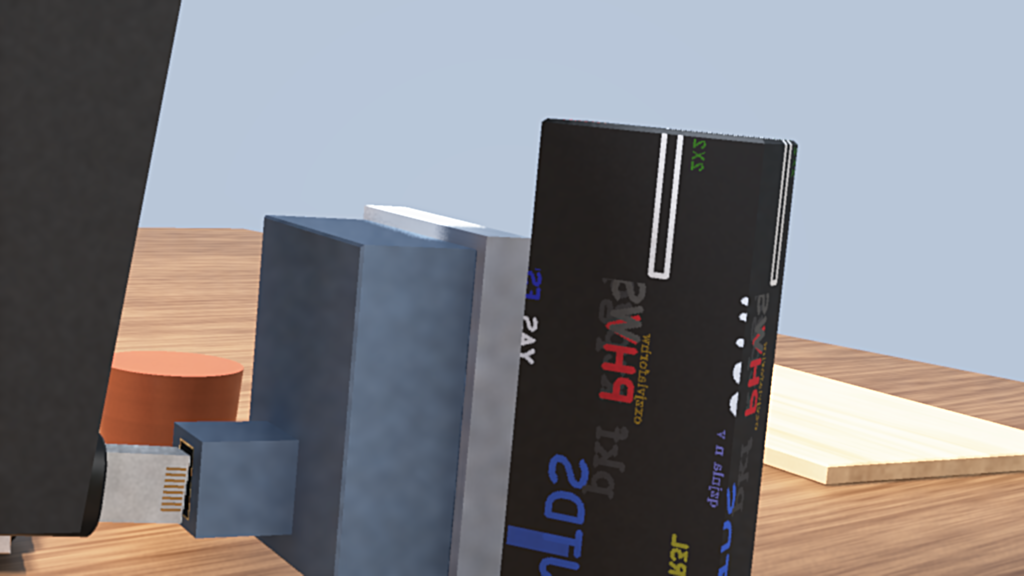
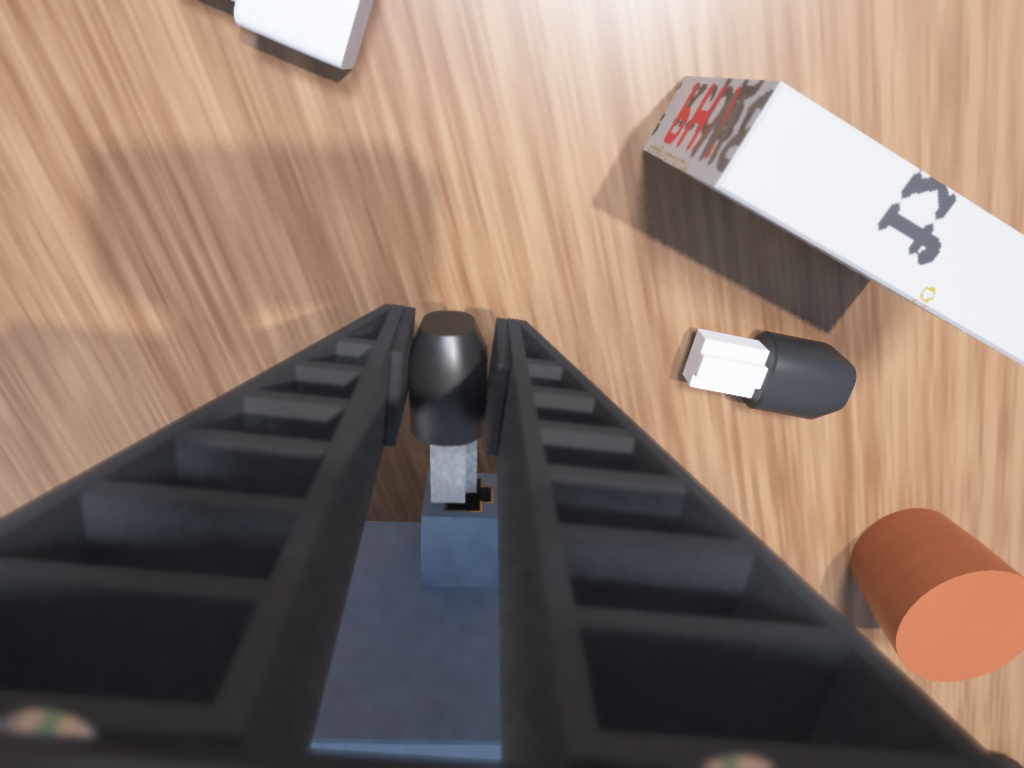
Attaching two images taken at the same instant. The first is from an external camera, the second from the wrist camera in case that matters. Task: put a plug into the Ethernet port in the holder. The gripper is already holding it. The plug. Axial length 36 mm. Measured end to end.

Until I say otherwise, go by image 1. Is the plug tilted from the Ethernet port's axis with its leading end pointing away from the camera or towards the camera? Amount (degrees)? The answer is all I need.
3° away
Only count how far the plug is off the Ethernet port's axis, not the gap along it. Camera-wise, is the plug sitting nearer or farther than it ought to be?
nearer
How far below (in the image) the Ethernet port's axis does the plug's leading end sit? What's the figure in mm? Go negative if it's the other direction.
1.0
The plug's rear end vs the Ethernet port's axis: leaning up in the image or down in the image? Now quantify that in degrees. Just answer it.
3° up
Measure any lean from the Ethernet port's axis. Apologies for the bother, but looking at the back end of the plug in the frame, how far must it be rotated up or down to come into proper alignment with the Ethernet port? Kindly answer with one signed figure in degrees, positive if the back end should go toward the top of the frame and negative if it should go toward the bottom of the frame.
-3°
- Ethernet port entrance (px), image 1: x=184, y=479
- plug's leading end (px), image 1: x=180, y=485
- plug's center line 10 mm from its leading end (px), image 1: x=122, y=483
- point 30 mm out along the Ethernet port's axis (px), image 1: x=5, y=484
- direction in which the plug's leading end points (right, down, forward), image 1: [0.86, 0.09, 0.50]
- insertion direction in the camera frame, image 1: [0.88, 0.03, 0.47]
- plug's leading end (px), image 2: x=449, y=485
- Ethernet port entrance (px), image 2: x=463, y=493
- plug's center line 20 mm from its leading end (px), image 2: x=448, y=400
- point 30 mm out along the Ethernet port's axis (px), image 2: x=469, y=358
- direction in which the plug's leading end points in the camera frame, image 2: [-0.04, 0.88, 0.48]
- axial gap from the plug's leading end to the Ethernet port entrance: 1.7 mm
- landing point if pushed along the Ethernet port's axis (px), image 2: x=449, y=492
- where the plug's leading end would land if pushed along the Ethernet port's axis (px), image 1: x=189, y=484
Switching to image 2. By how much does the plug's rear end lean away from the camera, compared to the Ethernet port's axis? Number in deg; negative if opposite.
-4
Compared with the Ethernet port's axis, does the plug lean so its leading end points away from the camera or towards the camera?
away
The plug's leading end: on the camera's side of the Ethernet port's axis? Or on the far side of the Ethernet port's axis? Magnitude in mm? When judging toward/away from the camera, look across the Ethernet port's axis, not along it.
0.3 mm to the far side
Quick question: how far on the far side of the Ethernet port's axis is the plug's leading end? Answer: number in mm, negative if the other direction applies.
0.3
